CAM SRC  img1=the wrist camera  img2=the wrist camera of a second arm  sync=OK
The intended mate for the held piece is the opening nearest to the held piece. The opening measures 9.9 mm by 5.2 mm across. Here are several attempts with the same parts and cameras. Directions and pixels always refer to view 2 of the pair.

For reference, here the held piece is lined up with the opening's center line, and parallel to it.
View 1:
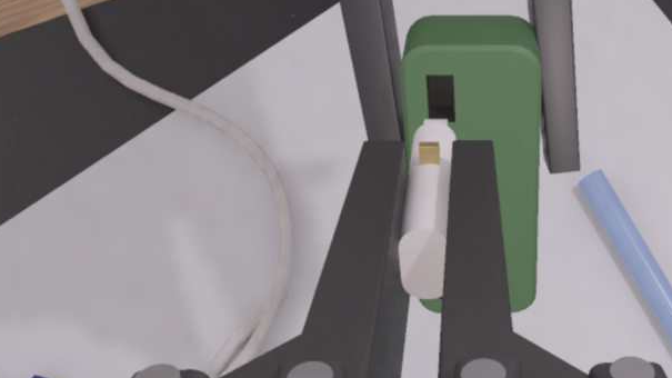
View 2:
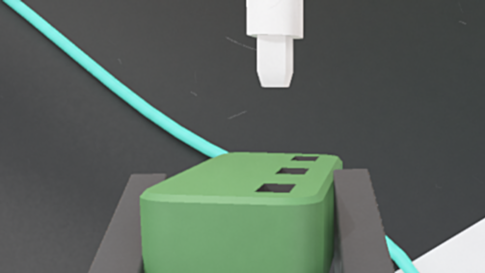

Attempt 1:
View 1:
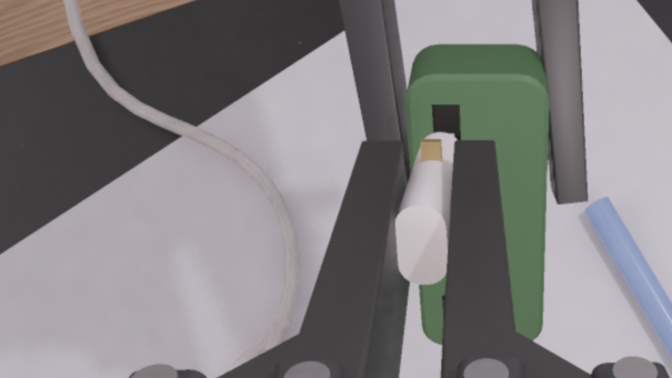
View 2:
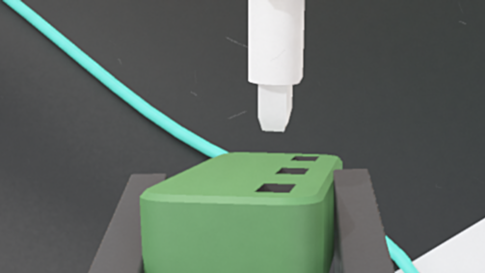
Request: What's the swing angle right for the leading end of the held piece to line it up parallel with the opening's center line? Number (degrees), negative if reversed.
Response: 1
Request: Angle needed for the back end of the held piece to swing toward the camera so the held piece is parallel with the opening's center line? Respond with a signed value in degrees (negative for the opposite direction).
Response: -8
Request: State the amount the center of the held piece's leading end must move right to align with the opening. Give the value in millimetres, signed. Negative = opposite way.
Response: 0
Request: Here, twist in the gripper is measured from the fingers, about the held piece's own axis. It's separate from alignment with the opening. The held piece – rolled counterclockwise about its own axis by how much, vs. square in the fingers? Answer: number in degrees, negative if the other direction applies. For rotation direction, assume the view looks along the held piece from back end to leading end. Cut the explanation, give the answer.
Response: 1
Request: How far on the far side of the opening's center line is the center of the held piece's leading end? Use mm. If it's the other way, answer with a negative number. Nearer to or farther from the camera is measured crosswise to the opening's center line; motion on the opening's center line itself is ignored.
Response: 0
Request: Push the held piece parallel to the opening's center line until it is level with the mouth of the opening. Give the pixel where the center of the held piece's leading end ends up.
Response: (275, 187)
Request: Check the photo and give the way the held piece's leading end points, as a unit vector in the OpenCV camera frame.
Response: [-0.05, 0.92, 0.38]

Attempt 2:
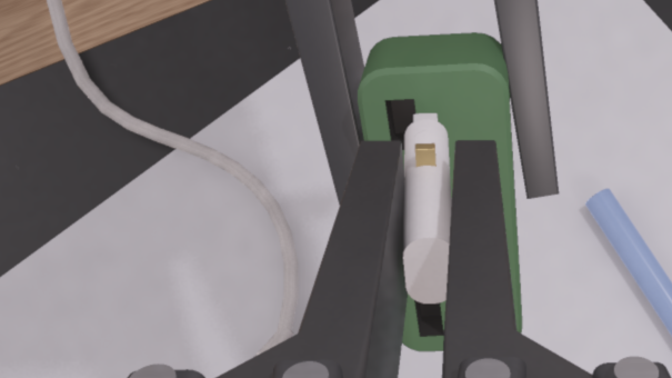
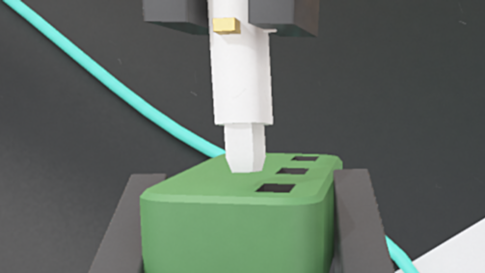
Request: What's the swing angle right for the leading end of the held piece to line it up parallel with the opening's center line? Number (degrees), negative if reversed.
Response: -2
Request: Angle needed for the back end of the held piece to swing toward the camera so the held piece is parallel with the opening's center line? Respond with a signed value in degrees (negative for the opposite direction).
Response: 6
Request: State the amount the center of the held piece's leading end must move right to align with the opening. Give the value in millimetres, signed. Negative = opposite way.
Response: 4
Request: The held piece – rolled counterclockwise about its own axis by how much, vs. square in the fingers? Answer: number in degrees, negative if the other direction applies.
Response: 0
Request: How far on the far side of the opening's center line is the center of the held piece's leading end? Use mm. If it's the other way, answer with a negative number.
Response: 1
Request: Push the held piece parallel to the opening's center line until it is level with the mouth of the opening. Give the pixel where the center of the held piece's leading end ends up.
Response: (247, 187)
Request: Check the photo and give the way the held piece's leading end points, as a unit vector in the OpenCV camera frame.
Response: [0.03, 0.99, 0.16]
